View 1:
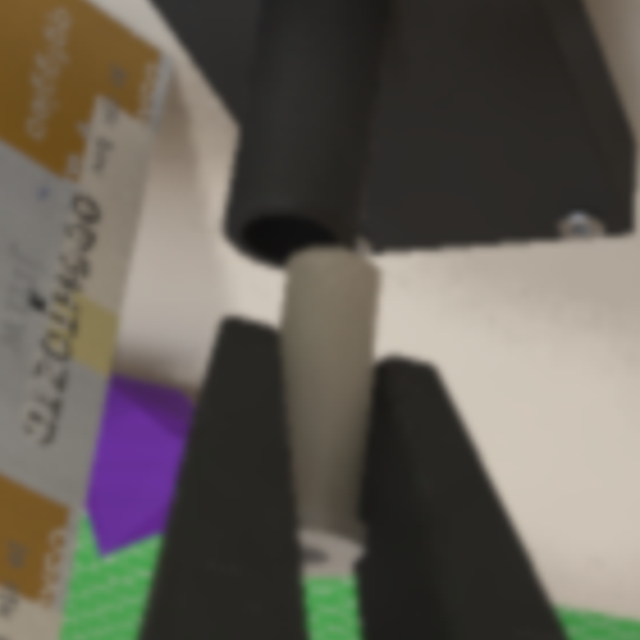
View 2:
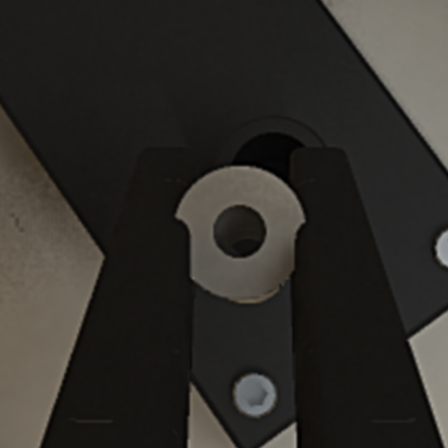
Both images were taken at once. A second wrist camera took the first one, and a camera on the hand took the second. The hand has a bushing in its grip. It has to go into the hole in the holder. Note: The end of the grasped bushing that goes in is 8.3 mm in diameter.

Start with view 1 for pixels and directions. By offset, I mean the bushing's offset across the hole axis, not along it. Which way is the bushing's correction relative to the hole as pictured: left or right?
Left
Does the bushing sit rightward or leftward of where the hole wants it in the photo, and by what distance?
Rightward, 4 mm
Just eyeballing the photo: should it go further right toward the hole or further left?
It should go further left.
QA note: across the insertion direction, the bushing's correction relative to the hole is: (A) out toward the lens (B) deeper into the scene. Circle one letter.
B
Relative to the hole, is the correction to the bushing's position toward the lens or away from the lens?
Away from the lens
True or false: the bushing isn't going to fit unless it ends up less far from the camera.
False
